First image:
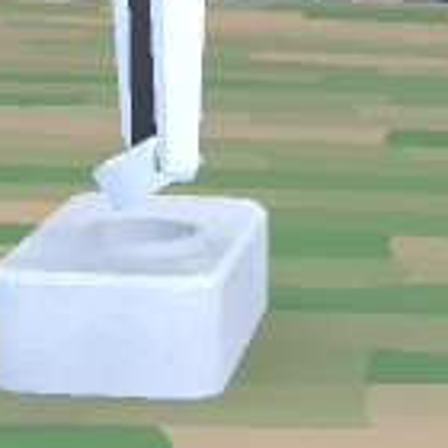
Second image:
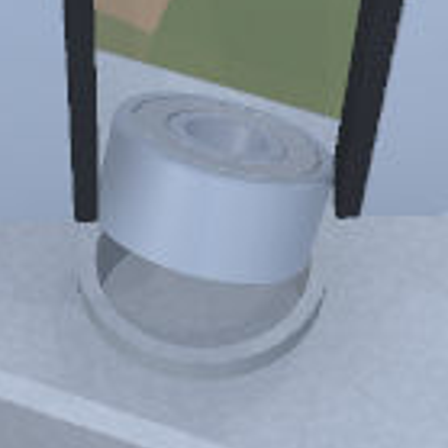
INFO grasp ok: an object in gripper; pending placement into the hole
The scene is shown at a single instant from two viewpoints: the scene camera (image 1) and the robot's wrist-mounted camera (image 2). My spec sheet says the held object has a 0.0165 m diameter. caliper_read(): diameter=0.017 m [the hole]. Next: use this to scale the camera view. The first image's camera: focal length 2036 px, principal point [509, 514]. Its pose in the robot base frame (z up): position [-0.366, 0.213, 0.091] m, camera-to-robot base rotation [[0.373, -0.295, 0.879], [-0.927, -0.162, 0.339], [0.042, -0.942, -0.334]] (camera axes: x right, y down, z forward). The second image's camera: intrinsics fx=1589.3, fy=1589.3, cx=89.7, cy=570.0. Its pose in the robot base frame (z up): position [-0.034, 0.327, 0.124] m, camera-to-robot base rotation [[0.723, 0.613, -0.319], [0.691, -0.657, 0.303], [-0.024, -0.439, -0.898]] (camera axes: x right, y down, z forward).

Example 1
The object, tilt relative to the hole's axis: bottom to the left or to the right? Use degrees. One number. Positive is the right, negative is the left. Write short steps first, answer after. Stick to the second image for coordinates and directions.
Bottom at [201, 230]
10 mm back along its center line: [236, 101]
If it were straight, that would be at [206, 138]
The difference has a component of 27.7 px to the right
At about 14.39 px/mm, that's 27.7 / 14.39 = 1.9 mm
Its upper end leans asin(1.9 / 10) = 11° that way, so its bottom points to the left
Answer: -11
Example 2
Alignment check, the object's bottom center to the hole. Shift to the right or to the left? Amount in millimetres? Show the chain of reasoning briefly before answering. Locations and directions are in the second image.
Bottom at [201, 230], hole at [202, 258]
Gap along the axis ≈ 7.0 mm
Pushed straight in, it lands at [197, 287]
Its miss has a component of 3.5 px to the left
Scale that way ≈ 12.74 px/mm
Offset = 3.5 / 12.74 = 0.3 mm
Answer: 0.3 mm right
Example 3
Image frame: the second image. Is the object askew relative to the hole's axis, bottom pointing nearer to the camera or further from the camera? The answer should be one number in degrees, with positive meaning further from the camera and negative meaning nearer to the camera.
-29
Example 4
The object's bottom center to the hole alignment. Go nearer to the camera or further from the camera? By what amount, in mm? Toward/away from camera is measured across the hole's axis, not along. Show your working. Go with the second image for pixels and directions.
The second image: bottom at [201, 230], hole at [202, 258]
The first image: bottom at [159, 186], hole at [142, 229]
Let g be the gap along the axis, d the offset away from the second image's camera, and s the offset to the right in the second image
s ≈ -0.3 mm
In the second image it looks 2.0 mm out along the axis: 0.61 g + 0.8 d = 2.0
In the first image it looks 6.9 mm out along the axis: 0.98 g - 0.03 d + 0.2 s = 6.9
Solving: g = 7.0 mm, d = -2.8 mm
Answer: 2.8 mm further
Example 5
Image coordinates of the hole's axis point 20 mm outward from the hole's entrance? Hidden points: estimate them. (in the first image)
[140, 105]
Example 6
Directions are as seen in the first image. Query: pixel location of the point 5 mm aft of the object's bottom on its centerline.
[143, 159]
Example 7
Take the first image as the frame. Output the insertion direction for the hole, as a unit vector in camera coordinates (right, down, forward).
[-0.04, 0.94, 0.33]
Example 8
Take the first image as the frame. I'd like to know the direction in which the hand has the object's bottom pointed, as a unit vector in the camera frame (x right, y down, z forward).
[0.48, 0.84, 0.25]
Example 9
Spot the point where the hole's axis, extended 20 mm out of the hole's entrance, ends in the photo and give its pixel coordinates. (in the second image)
[214, 76]
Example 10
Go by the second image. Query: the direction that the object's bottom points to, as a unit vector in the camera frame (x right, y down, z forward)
[-0.21, 0.79, 0.57]
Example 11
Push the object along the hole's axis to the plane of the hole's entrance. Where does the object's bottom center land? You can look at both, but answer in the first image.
[160, 229]
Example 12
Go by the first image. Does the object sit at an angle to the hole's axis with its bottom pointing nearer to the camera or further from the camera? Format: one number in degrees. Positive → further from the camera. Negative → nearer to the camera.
-9
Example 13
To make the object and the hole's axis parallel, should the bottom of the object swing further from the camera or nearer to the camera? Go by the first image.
further
